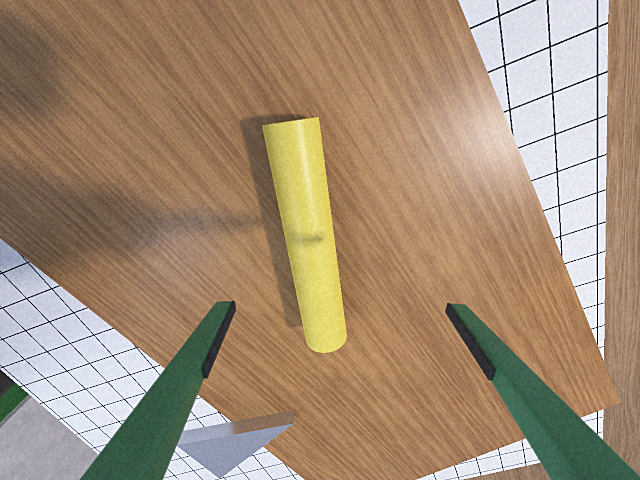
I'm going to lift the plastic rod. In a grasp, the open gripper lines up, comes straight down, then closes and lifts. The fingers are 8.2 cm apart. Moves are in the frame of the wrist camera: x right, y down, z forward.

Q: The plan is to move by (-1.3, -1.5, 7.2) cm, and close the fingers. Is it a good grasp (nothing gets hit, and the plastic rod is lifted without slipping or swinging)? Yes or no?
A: No

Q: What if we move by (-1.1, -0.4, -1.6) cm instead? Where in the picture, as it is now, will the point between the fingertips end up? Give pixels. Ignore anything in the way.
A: (313, 305)

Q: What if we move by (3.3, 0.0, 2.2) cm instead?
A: (409, 295)

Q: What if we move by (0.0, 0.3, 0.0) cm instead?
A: (341, 314)

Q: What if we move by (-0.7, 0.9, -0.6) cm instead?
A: (322, 333)
